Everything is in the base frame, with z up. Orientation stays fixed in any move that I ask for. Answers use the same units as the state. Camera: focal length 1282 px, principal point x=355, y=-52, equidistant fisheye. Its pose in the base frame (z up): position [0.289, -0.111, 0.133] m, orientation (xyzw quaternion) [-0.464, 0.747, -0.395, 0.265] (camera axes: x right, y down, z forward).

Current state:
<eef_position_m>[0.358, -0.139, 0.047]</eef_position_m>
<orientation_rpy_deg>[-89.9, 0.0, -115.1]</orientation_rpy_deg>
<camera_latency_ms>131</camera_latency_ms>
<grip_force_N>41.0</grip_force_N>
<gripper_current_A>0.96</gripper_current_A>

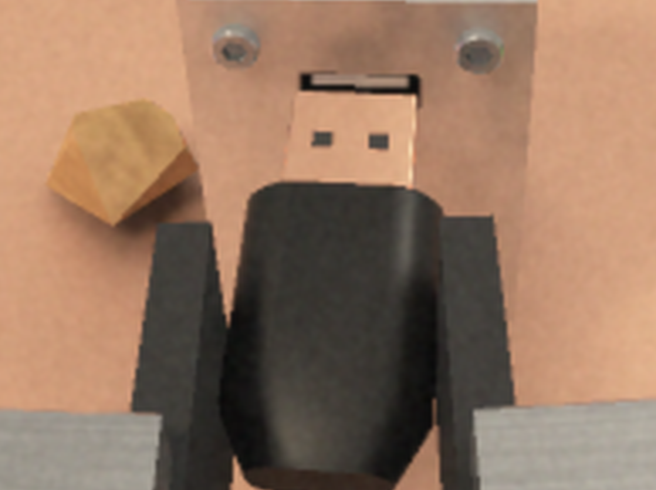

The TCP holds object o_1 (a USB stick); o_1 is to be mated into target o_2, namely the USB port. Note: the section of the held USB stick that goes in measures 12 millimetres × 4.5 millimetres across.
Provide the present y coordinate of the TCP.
-0.139
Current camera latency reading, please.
131 ms
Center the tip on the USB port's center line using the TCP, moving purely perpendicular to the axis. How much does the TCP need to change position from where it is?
[0.000, 0.000, -0.002]
